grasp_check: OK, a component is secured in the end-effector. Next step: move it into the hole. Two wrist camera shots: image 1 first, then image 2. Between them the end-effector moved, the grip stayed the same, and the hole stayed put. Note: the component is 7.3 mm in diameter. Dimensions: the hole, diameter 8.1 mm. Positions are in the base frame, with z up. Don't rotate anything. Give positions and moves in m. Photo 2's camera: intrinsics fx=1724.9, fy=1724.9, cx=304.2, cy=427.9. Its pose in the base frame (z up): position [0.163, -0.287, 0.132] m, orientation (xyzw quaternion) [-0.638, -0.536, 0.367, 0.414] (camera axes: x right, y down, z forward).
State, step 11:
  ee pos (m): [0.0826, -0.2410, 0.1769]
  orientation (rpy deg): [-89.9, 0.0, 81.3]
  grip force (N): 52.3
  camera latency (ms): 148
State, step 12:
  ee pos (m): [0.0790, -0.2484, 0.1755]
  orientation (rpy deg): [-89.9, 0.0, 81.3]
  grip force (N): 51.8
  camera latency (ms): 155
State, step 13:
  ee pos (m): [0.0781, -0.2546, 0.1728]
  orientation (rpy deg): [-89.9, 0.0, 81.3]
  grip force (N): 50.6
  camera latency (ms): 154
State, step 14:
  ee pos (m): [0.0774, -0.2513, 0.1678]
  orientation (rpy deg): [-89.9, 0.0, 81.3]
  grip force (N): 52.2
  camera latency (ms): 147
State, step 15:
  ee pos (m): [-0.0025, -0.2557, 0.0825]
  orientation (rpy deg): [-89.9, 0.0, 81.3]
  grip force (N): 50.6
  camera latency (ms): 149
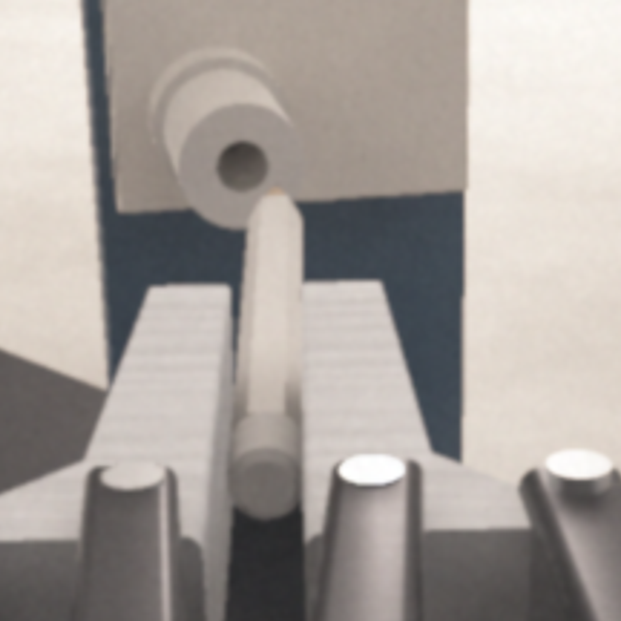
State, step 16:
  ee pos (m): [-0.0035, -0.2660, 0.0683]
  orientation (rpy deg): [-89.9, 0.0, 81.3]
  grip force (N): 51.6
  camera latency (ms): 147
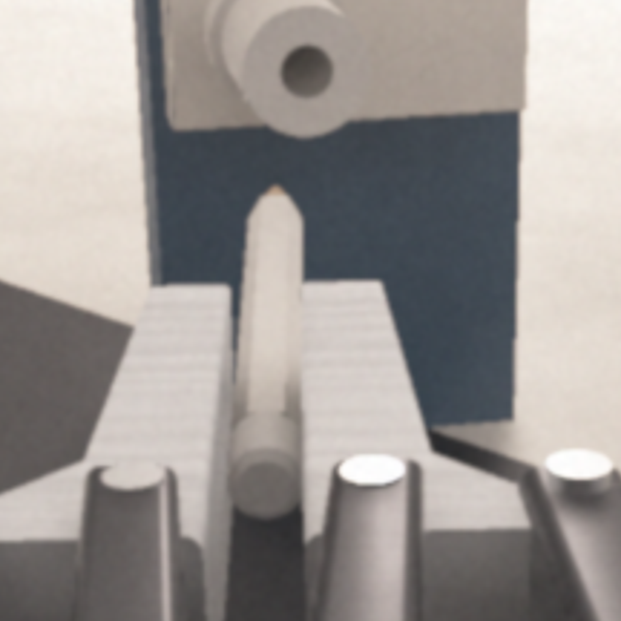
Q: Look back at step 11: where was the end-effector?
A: [0.0826, -0.2410, 0.1769]

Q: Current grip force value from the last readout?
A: 51.6 N

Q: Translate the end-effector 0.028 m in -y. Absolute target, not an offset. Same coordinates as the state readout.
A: [-0.0035, -0.2940, 0.0683]
